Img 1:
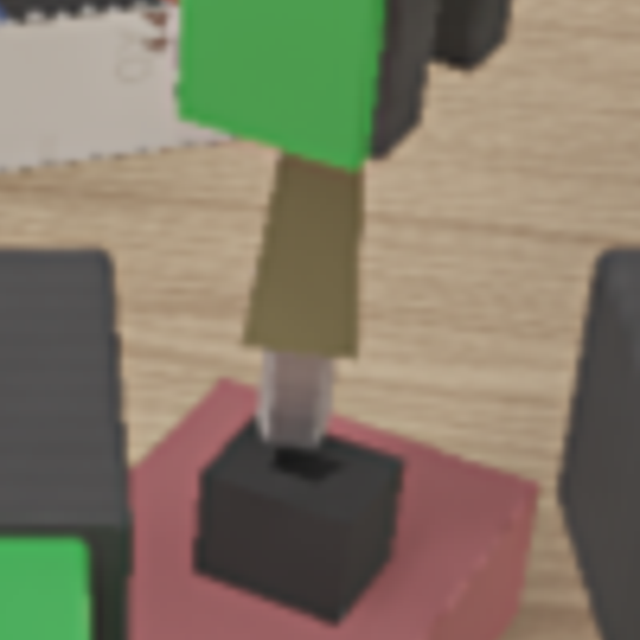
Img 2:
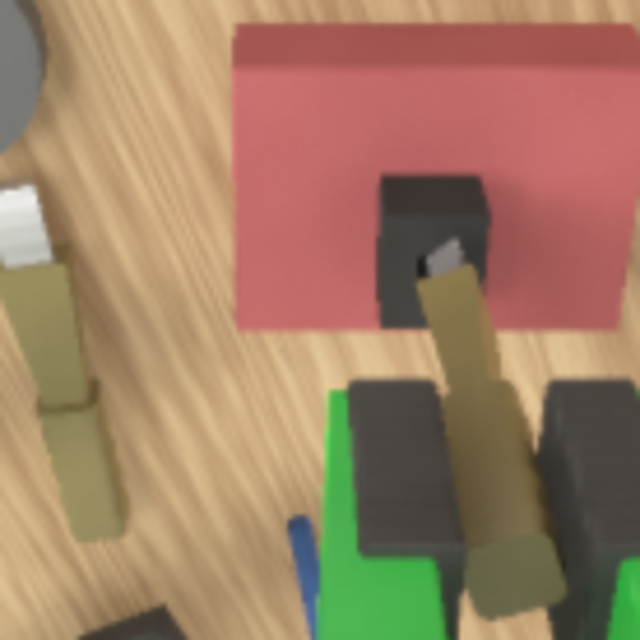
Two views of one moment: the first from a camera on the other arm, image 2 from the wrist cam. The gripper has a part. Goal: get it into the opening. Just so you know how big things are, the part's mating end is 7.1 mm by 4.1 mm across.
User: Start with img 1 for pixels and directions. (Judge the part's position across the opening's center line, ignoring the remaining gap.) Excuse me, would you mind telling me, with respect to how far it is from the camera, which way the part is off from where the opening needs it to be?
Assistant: Too far from the camera
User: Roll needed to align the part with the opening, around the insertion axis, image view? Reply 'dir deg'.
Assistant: cw 21
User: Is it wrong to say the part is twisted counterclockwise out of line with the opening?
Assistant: No
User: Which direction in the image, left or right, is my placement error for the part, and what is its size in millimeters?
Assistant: Left, 1.4 mm
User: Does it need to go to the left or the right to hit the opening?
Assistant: right
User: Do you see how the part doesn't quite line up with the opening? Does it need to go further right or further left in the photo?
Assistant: It needs to go further right.
